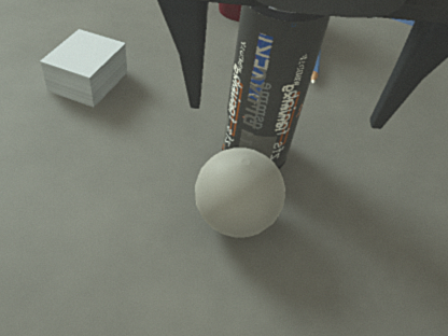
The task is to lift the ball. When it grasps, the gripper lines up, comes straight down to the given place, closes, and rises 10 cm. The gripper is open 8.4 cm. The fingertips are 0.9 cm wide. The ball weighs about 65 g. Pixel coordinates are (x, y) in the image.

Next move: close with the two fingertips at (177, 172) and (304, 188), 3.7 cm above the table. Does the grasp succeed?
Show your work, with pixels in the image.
Way in: clear.
The fingers overlap it by 2.3 cm from their tips.
Width at the pads: 5.6 cm
Once gripped, the pads press on it about 15° from head-on.
Weight: about 65 g
Center of mass: (239, 192), 0.4 cm horizontally from the middle of where it's gripped
The pads can hold that.
Answer: Yes
